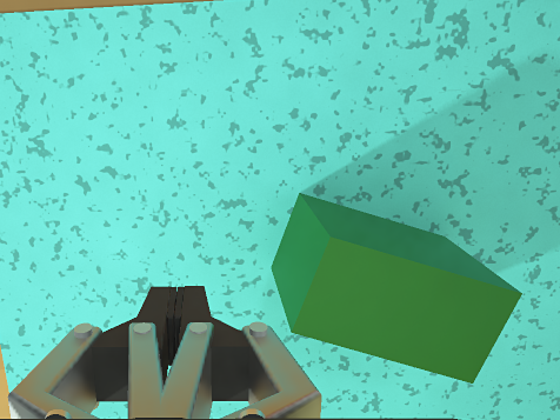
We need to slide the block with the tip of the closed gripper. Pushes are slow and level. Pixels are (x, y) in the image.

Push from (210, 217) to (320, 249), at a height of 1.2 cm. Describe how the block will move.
It slides along with almost no turn.

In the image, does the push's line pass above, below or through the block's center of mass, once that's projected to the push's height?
Through it

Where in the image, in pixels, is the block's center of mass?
(377, 278)

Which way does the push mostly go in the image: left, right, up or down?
right
